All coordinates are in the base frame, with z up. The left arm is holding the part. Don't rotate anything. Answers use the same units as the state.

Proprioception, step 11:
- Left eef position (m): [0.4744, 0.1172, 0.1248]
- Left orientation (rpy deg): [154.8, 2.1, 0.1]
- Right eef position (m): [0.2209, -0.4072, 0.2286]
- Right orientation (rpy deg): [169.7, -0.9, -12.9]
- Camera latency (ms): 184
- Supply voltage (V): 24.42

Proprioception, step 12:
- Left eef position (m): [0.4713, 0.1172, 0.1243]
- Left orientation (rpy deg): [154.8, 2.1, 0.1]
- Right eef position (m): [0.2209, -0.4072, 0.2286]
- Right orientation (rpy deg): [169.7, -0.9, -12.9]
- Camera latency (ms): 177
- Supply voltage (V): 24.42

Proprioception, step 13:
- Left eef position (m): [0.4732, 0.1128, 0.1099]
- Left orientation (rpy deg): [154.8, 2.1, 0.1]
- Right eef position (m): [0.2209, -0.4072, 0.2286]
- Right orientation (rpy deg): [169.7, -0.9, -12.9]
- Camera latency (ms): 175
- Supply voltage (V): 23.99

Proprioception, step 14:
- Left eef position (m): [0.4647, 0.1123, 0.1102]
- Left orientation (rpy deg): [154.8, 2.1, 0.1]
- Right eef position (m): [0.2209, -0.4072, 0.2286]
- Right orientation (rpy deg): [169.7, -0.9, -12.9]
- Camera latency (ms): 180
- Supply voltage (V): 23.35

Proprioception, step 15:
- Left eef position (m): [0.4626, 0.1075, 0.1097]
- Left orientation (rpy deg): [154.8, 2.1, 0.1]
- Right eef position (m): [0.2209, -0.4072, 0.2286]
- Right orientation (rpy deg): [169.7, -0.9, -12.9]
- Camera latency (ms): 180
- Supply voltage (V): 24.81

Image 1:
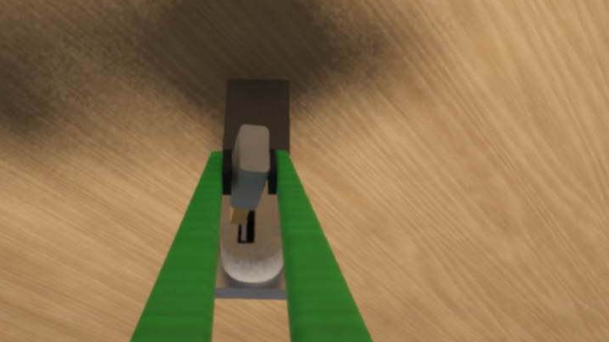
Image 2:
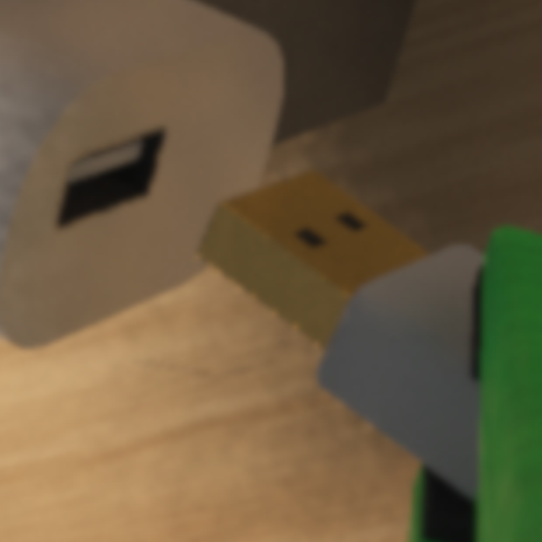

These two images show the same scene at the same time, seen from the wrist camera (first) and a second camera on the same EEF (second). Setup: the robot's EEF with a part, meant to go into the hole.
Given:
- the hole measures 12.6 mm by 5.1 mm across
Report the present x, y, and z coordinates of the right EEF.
[0.2209, -0.4072, 0.2286]

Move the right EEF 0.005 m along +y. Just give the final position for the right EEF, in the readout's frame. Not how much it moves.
[0.2209, -0.4022, 0.2286]

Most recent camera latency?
180 ms
